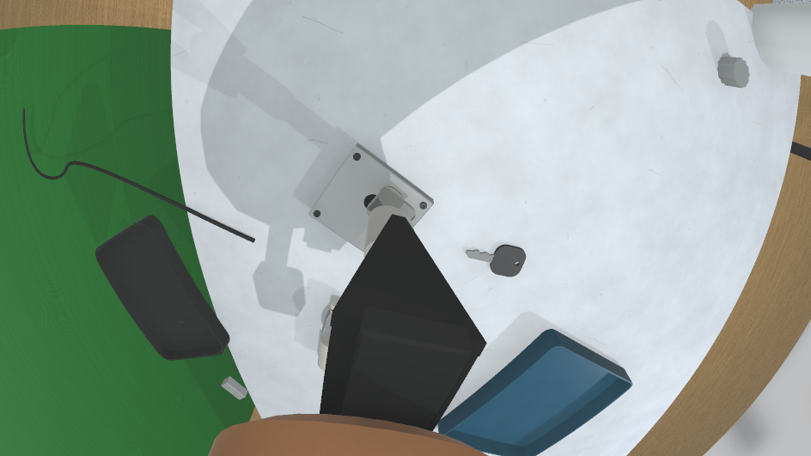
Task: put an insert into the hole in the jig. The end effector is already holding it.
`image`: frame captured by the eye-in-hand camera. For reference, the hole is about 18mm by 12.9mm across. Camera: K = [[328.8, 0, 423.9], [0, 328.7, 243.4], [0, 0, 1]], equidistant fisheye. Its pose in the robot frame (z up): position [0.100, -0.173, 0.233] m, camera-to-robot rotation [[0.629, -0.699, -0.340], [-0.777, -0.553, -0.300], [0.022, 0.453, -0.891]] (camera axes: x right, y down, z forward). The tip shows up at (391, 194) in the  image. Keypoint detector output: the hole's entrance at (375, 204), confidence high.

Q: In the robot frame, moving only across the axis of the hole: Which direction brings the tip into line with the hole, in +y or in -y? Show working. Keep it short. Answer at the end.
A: Move right ≈ -8.6 mm, along [0.36, -0.93, 0.00]
Move away from the camera ≈ 11.8 mm, along [-0.93, -0.36, 0.00]
y: -8.6 × -0.93 + 11.8 × -0.36 = 3.8 mm
Answer: +y
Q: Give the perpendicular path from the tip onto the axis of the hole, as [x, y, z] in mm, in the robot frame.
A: [-14.1, 3.7, 0.0]
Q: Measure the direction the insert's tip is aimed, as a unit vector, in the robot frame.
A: [0.03, 0.11, -0.99]
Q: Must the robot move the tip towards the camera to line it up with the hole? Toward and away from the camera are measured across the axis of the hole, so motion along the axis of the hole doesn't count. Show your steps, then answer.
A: Tip at (391, 194), hole at (375, 204)
Gap along the axis ≈ 2.6 mm
Pushed straight in, it lands at (391, 193)
Its miss has a component of 15.5 px towards the camera
Scale that way ≈ 1.31 px/mm
Offset = 15.5 / 1.31 = 11.8 mm
Answer: No
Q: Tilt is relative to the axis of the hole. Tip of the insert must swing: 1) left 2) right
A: 2
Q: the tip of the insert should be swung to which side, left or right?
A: right
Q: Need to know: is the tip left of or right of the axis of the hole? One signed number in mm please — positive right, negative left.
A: +8.6
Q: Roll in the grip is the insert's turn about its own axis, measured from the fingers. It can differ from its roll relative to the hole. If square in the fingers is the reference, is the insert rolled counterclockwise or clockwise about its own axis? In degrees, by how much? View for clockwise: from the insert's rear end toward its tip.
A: 26 degrees clockwise
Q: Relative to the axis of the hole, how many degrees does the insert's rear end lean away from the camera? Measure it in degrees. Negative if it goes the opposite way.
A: +4
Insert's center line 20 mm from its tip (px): (391, 206)
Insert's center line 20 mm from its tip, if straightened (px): (388, 203)
